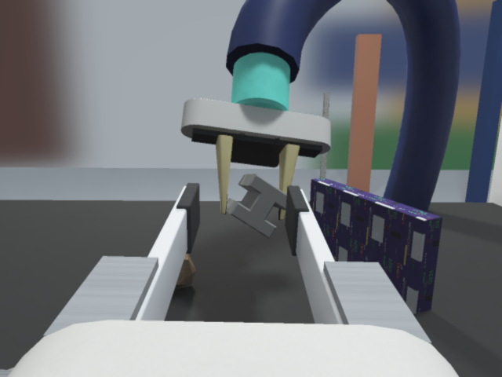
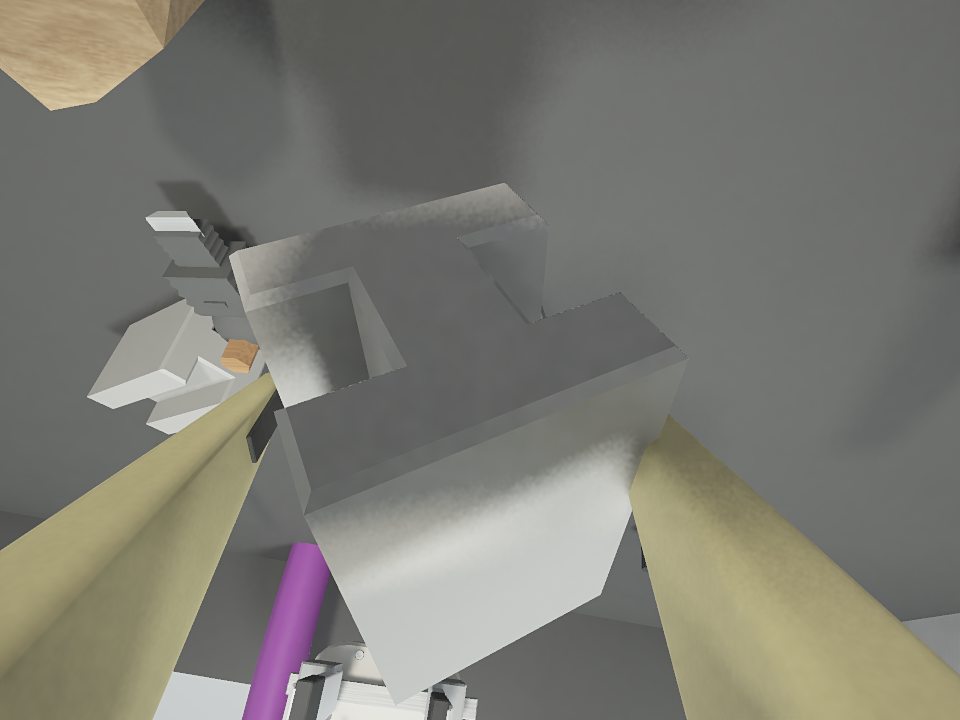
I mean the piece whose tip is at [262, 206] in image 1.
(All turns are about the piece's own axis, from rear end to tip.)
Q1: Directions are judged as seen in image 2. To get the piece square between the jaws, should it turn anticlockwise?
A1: No
